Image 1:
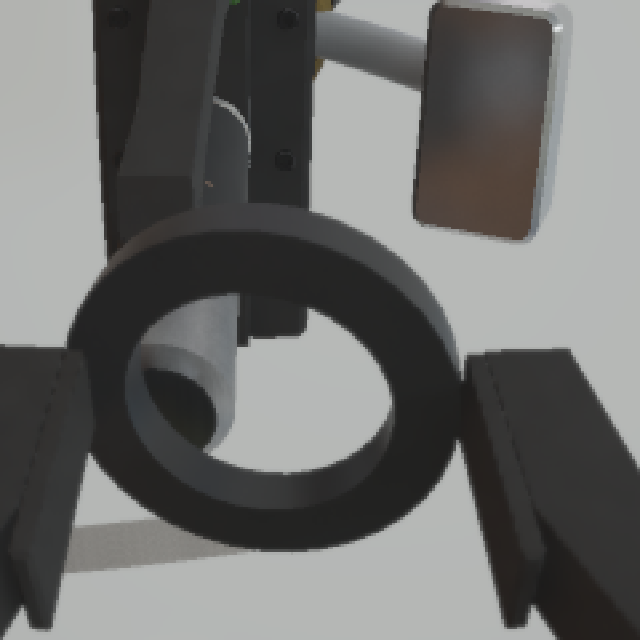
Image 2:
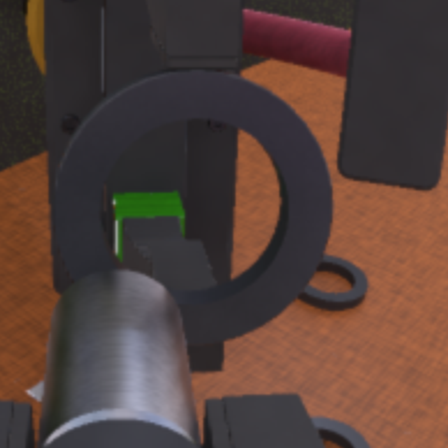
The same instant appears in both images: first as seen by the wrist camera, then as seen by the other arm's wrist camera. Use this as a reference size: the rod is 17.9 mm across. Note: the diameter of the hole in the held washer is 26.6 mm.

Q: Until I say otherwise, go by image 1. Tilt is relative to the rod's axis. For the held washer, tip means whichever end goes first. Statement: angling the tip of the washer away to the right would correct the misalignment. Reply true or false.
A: false

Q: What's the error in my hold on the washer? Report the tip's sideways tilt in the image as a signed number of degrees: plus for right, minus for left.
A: 9°

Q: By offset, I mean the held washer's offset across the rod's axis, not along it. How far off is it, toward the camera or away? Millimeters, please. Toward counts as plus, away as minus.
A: +12.3 mm

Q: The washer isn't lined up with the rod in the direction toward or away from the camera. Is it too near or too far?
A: Too near

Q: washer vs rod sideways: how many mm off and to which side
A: 11.4 mm, right

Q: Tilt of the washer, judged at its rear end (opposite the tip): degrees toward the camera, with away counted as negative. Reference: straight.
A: -2°

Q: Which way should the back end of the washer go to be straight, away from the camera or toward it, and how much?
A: Toward the camera, 2 degrees.
